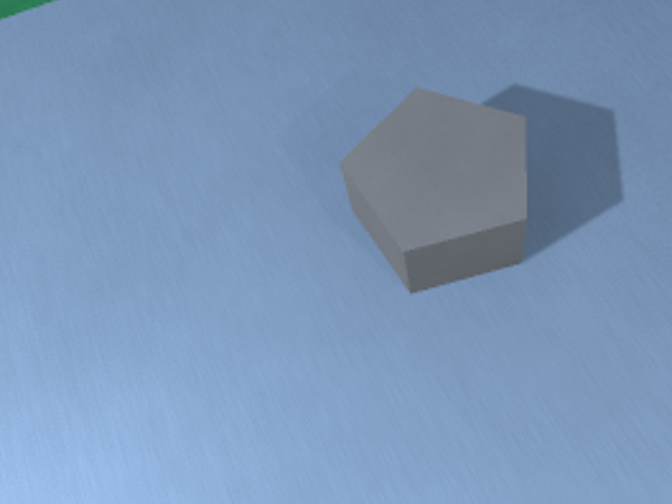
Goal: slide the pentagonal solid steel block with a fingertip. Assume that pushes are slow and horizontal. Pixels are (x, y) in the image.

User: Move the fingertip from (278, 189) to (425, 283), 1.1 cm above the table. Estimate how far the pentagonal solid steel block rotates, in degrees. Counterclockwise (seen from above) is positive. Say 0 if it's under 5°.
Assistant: 16
